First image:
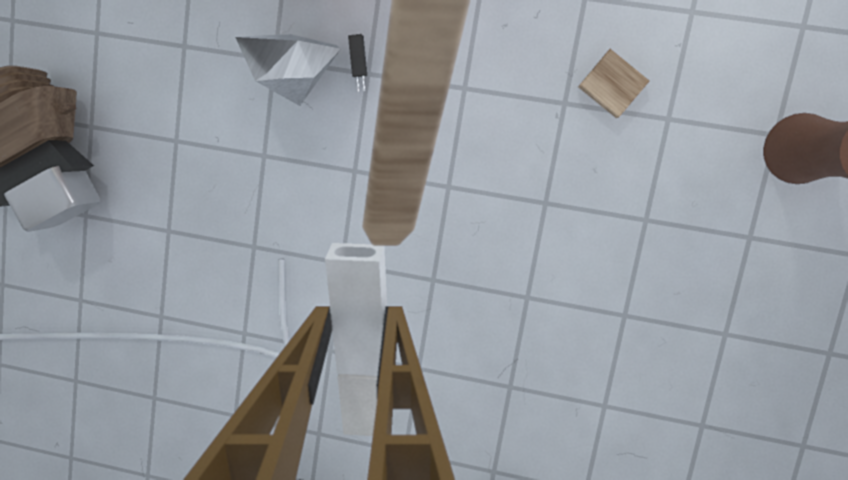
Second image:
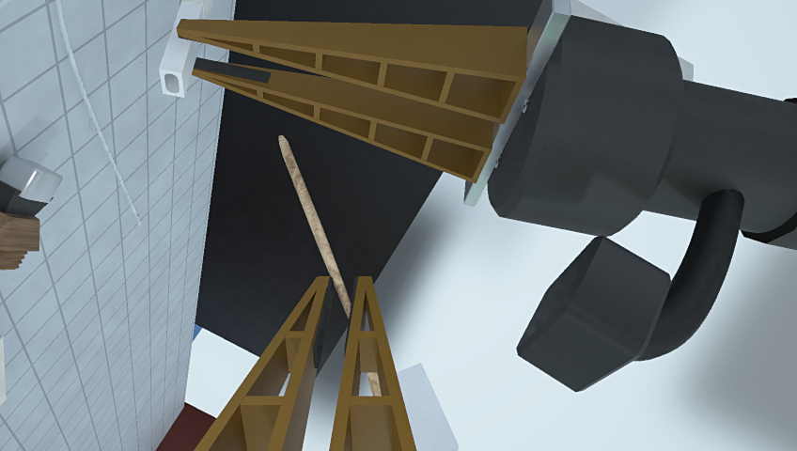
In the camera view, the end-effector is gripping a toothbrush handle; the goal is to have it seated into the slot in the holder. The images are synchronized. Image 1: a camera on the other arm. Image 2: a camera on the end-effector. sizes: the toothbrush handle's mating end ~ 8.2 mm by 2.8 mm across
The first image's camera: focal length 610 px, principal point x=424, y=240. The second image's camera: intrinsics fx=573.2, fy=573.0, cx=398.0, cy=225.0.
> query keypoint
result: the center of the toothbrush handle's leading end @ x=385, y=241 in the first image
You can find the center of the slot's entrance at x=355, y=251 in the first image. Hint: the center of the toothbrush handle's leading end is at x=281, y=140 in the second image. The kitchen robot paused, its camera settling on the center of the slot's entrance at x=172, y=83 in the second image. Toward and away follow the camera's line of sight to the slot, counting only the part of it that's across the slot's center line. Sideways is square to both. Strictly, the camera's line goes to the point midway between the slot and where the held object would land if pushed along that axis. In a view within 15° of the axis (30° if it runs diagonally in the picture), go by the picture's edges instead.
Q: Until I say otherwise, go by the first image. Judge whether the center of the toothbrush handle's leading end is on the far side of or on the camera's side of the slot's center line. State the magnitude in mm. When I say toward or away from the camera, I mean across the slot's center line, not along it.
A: 44.6 mm to the camera's side

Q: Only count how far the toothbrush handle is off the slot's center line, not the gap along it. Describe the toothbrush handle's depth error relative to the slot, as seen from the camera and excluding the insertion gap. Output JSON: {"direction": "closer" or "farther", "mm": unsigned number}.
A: {"direction": "closer", "mm": 44.6}

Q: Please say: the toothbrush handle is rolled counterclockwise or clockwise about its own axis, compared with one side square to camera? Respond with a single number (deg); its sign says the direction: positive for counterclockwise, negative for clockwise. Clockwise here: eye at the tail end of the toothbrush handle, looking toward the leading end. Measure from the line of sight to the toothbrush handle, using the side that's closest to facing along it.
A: +14

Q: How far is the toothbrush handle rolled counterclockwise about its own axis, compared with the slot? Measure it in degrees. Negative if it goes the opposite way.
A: +15

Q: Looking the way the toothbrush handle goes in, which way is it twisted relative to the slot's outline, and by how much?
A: Counterclockwise, 15°

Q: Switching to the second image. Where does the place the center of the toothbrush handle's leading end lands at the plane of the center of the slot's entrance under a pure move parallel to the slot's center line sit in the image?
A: x=292, y=78

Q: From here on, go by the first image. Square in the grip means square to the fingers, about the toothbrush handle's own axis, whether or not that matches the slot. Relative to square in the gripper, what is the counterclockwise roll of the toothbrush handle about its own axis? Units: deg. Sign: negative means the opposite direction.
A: +1

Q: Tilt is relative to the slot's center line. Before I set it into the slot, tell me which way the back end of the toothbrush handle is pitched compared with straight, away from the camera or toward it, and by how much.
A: Toward the camera by 24°

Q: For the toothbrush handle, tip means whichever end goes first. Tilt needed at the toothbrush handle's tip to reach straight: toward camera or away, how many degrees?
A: Toward, 24°

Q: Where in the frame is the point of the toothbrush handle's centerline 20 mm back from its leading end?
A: x=402, y=152

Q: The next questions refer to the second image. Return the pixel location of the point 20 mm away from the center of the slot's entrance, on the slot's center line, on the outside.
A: x=158, y=126

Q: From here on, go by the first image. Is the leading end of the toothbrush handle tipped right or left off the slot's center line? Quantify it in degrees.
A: 7 degrees left

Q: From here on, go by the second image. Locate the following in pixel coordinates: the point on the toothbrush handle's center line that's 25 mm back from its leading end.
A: x=303, y=194

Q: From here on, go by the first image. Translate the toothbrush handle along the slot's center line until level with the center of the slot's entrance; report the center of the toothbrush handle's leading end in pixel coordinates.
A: x=392, y=375

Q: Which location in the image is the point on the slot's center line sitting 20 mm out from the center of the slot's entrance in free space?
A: x=349, y=176
